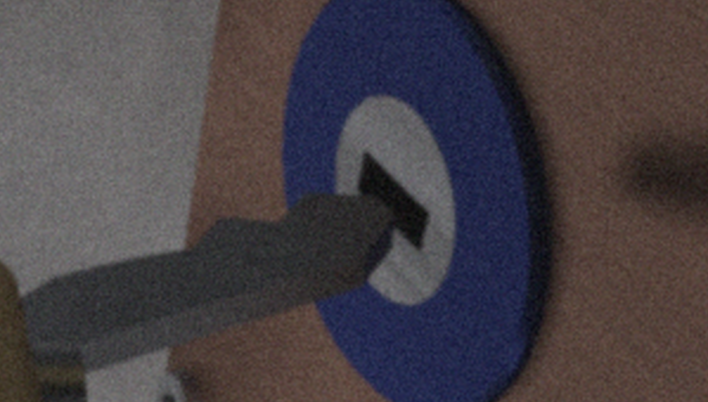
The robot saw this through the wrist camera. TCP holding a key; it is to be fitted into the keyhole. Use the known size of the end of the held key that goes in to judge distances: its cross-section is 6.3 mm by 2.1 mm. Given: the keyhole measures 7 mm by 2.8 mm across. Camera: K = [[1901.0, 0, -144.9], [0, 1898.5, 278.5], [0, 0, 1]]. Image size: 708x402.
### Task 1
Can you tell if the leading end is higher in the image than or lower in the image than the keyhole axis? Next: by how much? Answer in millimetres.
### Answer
lower, 1.1 mm
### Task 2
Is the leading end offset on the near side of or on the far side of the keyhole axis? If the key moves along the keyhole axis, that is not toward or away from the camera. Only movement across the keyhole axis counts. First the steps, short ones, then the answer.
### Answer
Leading end at [384, 221], keyhole at [392, 200]
Gap along the axis ≈ 6.6 mm
Pushed straight in, it lands at [493, 201]
Its miss has a component of 99.0 px to the near side
Scale that way ≈ 10.16 px/mm
Offset = 99.0 / 10.16 = 9.7 mm
Final answer: near side
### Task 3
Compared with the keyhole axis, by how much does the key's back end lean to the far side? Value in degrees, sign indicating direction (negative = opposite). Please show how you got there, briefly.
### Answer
Leading end at [384, 221]
10 mm back along its center line: [209, 275]
If it were straight, that would be at [211, 253]
The difference has a component of 8.1 px to the far side
At about 8.69 px/mm, that's 8.1 / 8.69 = 0.9 mm
Its back end leans asin(0.9 / 10) = 5° that way, so its leading end points to the near side
Final answer: 5
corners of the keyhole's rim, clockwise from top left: [365, 148], [430, 212], [420, 253], [357, 189]
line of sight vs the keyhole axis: 59°
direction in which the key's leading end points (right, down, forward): [0.94, -0.28, 0.17]
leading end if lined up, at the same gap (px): [291, 219]
